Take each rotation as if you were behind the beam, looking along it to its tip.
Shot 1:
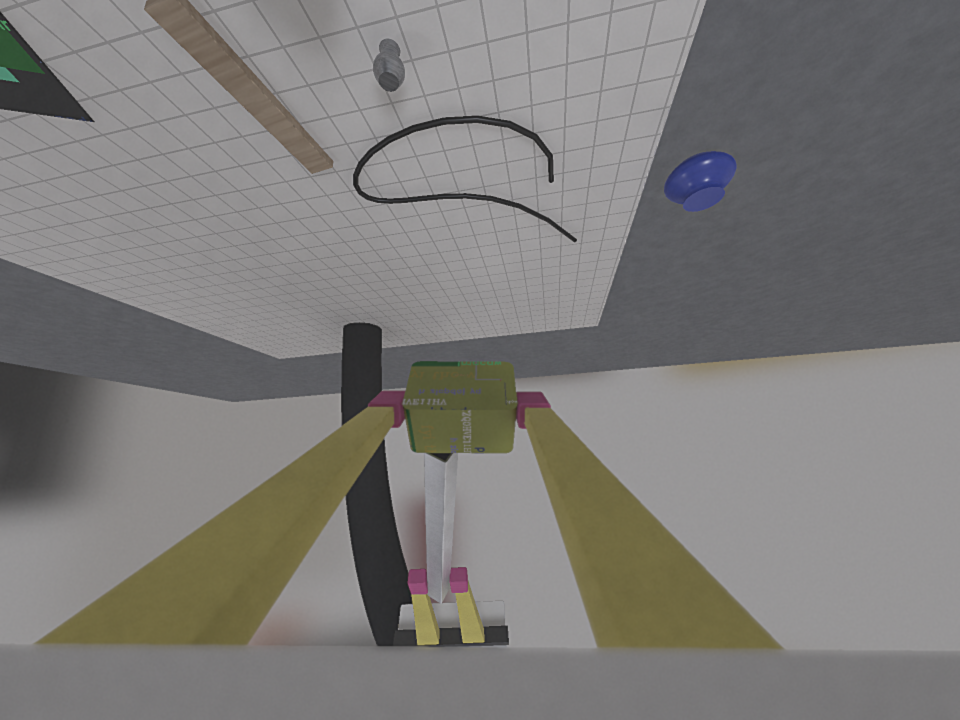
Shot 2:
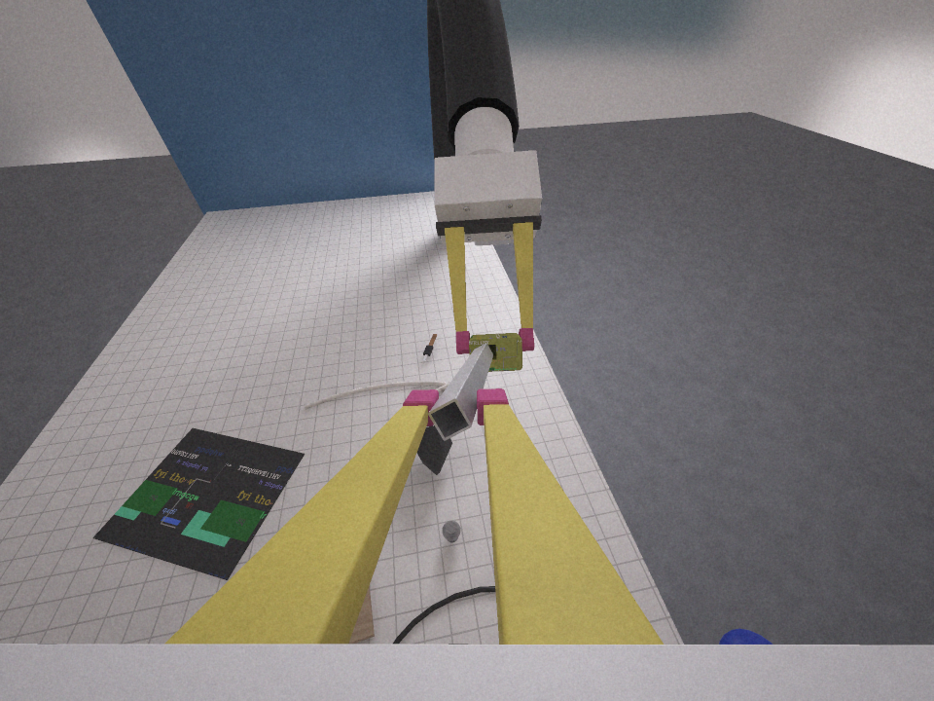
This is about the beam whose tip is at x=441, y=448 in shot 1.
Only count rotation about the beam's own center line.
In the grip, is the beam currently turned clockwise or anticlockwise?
Anticlockwise
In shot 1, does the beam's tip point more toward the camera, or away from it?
Toward
